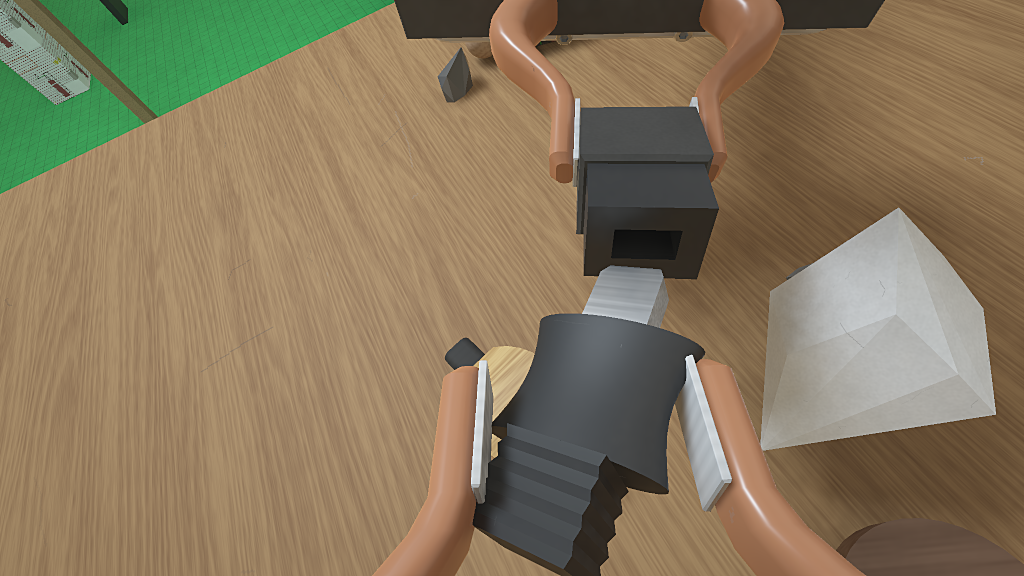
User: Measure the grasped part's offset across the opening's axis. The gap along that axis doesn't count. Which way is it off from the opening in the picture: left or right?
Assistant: Left
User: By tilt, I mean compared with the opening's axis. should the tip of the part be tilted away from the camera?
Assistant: yes
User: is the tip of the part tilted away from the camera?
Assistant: no
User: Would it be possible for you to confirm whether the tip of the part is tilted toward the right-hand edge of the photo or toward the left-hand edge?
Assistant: It is tilted toward the right-hand edge.
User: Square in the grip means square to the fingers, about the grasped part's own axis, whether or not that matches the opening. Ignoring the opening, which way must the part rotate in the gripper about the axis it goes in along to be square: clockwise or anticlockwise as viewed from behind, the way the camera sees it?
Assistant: clockwise
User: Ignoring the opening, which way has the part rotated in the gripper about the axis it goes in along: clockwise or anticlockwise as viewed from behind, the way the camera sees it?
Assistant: anticlockwise
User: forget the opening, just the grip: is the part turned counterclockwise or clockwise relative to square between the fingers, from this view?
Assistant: counterclockwise
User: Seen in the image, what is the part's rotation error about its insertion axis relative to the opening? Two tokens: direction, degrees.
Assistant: anticlockwise 18
